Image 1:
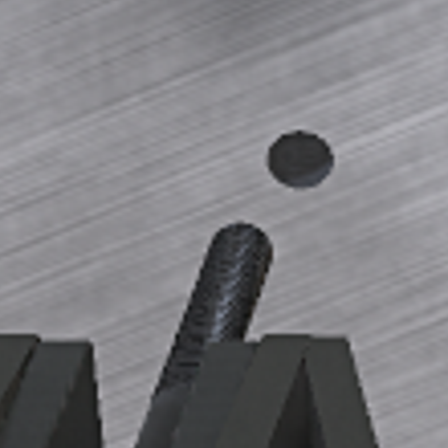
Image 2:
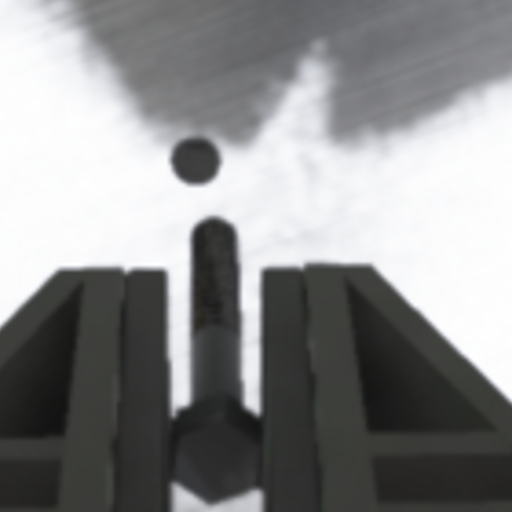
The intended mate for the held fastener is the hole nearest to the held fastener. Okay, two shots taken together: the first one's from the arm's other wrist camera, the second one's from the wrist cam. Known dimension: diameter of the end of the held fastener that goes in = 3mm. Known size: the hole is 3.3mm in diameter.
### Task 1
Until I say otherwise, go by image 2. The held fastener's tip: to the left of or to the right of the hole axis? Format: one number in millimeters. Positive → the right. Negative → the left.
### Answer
+2
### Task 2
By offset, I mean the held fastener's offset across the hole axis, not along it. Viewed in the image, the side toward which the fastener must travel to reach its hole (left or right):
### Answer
Left
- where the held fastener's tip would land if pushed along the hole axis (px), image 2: [227, 176]
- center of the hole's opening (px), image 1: [300, 160]
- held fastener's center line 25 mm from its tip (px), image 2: [216, 438]
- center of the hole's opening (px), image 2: [195, 161]
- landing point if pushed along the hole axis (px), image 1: [259, 145]
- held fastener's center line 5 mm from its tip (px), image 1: [223, 301]
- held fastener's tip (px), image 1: [242, 249]
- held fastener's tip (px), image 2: [214, 238]
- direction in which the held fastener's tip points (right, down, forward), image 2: [-0.01, -0.44, 0.90]
